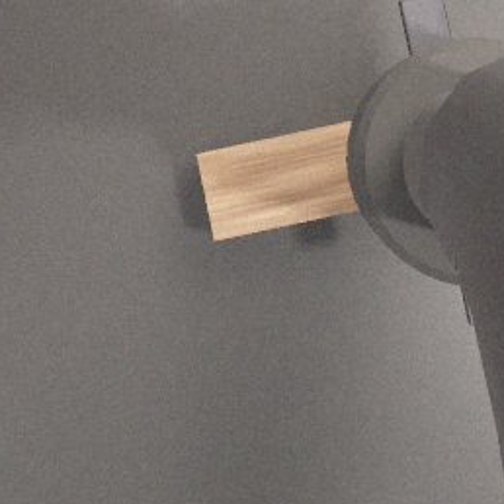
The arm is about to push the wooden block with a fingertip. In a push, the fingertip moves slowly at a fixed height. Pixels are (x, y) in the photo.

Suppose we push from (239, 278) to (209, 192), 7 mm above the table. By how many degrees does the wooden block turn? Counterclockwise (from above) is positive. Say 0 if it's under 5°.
-30
